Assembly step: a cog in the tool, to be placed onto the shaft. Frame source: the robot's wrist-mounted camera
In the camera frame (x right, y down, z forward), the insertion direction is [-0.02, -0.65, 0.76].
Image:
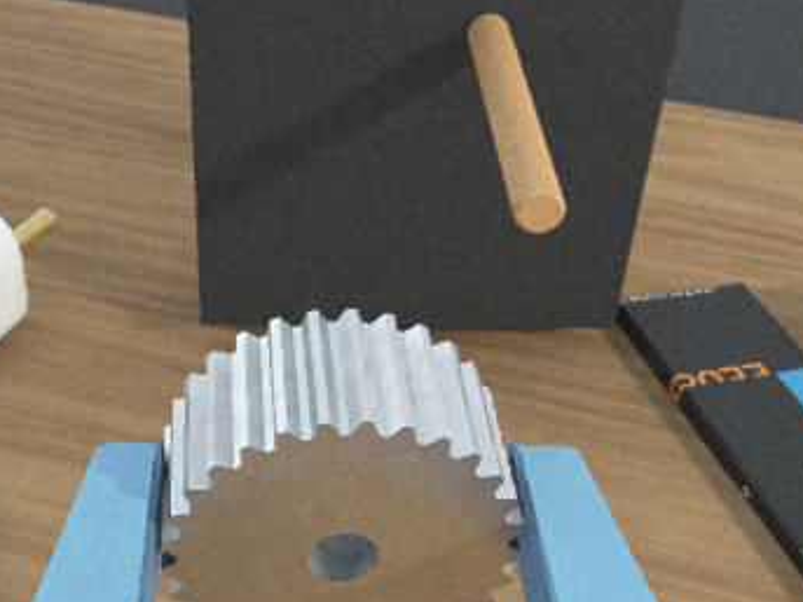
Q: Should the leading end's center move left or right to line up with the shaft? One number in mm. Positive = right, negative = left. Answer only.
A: 26.6
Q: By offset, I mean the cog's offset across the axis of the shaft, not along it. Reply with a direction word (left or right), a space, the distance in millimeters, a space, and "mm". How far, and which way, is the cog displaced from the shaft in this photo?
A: left 26.6 mm
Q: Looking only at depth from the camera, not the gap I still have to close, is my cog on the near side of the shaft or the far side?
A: It's on the far side.
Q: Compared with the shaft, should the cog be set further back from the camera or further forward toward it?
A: Further forward
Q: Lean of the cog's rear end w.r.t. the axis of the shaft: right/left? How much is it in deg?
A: 2 degrees right
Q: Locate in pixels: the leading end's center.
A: (331, 442)
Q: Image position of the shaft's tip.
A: (540, 213)
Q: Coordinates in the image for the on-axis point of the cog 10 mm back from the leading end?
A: (338, 512)
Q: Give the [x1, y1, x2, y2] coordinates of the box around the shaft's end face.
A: [518, 194, 561, 231]
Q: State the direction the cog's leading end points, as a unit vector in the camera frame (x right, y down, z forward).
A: [-0.06, -0.66, 0.75]
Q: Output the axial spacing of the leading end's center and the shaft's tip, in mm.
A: 32.9
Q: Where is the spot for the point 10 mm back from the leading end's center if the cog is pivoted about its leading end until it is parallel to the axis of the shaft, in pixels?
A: (334, 511)
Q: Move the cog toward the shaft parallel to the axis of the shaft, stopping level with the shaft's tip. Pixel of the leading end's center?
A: (324, 264)
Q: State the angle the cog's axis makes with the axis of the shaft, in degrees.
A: 3
